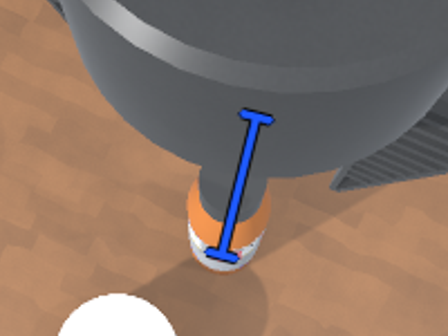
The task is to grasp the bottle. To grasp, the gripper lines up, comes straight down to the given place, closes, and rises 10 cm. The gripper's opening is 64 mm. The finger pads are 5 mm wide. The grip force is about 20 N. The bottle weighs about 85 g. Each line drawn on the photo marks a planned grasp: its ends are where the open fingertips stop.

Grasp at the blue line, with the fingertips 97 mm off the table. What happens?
It's held firmly, and lifts cleanly.
